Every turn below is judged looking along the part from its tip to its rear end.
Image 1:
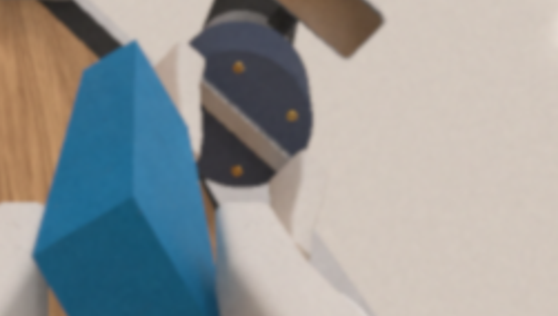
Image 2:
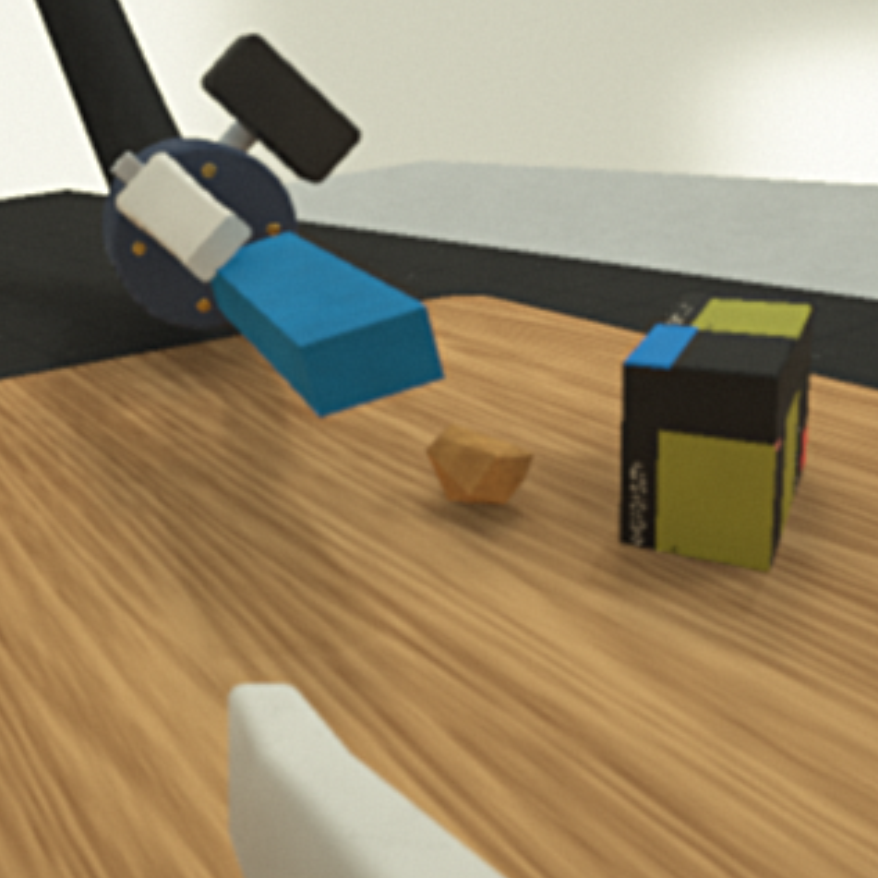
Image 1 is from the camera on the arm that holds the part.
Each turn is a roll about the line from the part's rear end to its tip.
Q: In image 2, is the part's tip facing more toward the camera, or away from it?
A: Toward
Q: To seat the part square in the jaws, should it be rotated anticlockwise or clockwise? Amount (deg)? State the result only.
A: Anticlockwise, 30.8°
